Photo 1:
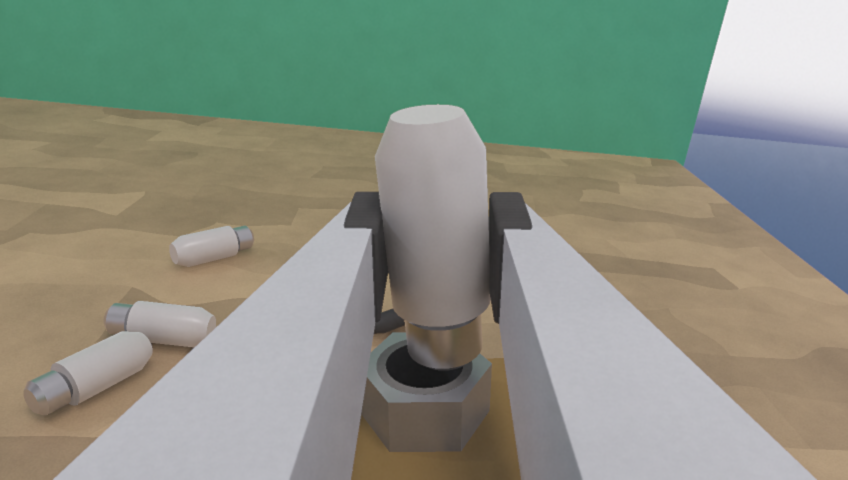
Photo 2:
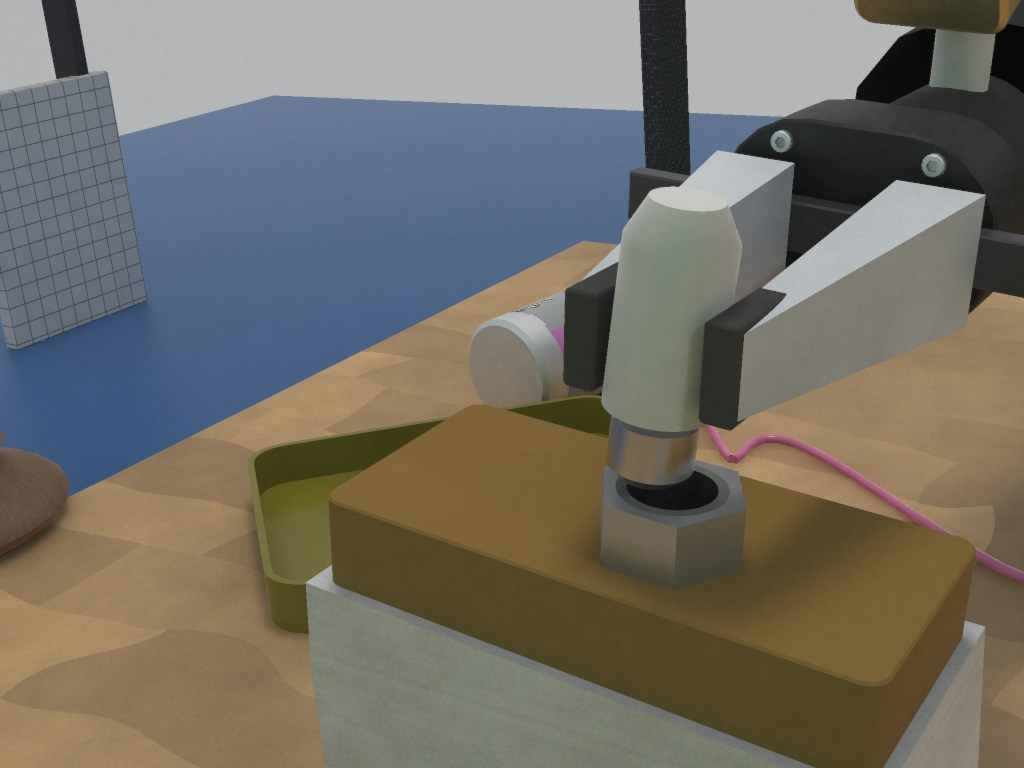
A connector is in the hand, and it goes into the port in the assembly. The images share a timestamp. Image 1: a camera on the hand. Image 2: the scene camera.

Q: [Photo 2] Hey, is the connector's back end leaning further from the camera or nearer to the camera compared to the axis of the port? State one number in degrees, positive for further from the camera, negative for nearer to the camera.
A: 0
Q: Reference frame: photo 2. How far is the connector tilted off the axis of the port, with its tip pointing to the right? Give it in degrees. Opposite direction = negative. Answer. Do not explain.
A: -5
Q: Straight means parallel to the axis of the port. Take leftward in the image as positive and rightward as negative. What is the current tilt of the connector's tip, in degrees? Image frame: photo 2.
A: 5°
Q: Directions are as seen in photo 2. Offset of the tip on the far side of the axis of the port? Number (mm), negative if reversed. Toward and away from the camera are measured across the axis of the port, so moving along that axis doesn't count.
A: 1
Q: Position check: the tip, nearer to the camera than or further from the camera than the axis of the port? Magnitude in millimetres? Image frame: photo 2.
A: 1 mm further
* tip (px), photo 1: (445, 354)
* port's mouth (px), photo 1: (424, 364)
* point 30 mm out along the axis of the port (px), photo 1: (424, 236)
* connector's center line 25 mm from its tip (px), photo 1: (437, 250)
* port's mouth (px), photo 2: (672, 488)
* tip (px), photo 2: (647, 474)
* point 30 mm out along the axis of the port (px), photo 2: (681, 334)
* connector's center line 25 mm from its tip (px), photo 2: (666, 349)
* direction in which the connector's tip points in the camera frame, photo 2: [-0.09, 0.90, 0.42]
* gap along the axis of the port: 2 mm
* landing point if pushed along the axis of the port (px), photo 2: (647, 483)
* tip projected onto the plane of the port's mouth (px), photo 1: (445, 361)
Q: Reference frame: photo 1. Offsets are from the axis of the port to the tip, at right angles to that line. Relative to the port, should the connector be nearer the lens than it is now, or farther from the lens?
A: Nearer
